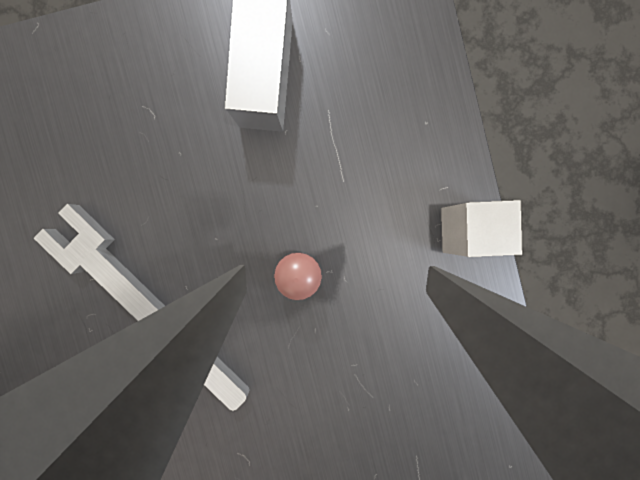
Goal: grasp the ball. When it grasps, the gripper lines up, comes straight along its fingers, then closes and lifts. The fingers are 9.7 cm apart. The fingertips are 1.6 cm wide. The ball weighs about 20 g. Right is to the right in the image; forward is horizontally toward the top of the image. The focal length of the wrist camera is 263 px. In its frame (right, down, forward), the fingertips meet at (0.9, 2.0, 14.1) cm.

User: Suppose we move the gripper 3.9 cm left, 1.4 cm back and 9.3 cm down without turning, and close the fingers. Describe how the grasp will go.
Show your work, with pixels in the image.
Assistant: Open fingertips: (230, 275) and (339, 276)
Their height above the table: 1.4 cm
Way in: clear.
The fingers overlap it by 2.5 cm from their tips.
Width at the pads: 4.0 cm
Once gripped, the pads press on it head-on.
Weight: about 20 g
Center of mass: (298, 276)
The pads can hold that.
Answer: It's held firmly, and lifts cleanly.
